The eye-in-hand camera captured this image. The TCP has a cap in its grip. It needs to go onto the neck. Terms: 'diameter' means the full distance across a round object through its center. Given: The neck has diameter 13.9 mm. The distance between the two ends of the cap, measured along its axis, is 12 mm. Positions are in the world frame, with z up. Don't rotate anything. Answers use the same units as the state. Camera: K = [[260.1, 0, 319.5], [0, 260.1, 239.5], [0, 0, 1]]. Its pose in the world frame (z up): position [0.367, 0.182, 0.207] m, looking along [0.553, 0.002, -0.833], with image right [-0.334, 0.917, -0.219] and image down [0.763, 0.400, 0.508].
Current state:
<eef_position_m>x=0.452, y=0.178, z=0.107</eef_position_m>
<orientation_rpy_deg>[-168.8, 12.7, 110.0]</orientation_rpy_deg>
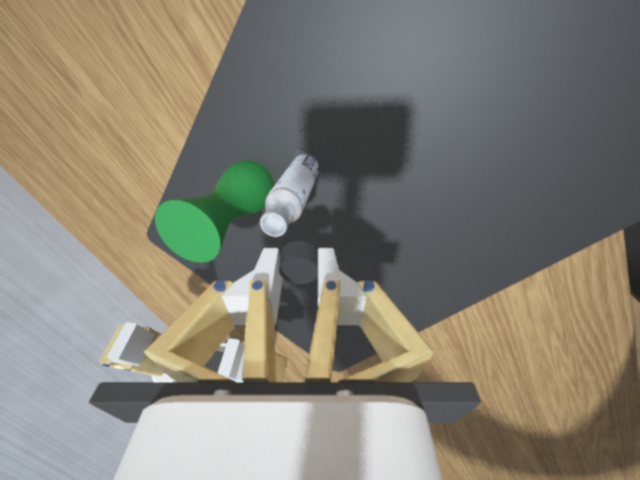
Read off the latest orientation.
[-168.8, 12.7, 110.0]
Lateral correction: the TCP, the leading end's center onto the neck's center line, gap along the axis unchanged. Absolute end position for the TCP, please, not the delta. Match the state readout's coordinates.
x=0.446, y=0.160, z=0.109
